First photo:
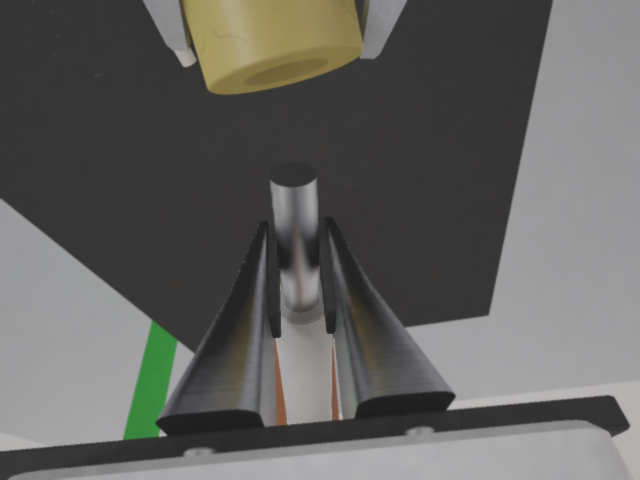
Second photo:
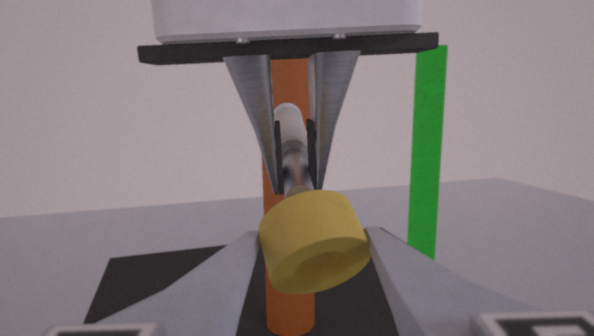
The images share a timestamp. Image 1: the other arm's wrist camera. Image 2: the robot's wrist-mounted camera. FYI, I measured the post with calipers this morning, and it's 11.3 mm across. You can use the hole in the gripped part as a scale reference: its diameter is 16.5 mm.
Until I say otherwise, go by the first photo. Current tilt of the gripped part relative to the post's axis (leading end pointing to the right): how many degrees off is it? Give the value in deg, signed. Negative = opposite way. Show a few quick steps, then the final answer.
Leading end at (286, 72)
10 mm back along its center line: (271, 15)
If it were straight, that would be at (282, 12)
The difference has a component of 11.0 px to the left
At about 5.7 px/mm, that's 11.0 / 5.7 = 1.9 mm
Its back end leans asin(1.9 / 10) = 11° that way, so its leading end points to the right
Answer: 11
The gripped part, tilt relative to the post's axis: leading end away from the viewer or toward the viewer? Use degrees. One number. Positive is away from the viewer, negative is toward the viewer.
-27
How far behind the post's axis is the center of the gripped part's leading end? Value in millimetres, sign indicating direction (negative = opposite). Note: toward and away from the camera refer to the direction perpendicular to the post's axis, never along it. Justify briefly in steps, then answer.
The first photo: leading end at (286, 72), post at (293, 174)
The second photo: leading end at (305, 221), post at (300, 199)
Let g be the gap along the axis, d the offset away from the first photo's camera, and s the offset to the right in the first photo
s ≈ 0.0 mm
In the first photo it looks 18.8 mm out along the axis: 0.86 g + 0.51 d = 18.8
In the second photo it looks 6.8 mm out along the axis: 0.44 g + 0.89 d - 0.1 s = 6.8
Solving: g = 24.5 mm, d = -4.5 mm
Answer: -4.5
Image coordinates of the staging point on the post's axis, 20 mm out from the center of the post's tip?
(287, 88)
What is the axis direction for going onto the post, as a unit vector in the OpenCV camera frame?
[0.01, 0.76, 0.65]
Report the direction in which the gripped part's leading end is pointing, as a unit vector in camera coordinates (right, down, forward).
[0.24, 0.94, 0.24]
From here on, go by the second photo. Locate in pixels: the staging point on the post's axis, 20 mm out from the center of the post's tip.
(304, 226)
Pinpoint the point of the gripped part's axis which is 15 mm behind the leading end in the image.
(320, 263)
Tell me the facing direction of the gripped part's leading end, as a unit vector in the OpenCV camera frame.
[-0.27, -0.72, 0.64]
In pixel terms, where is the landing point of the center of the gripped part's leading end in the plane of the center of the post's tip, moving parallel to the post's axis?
(300, 188)
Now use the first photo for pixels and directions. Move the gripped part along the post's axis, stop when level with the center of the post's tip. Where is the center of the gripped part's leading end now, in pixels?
(293, 184)
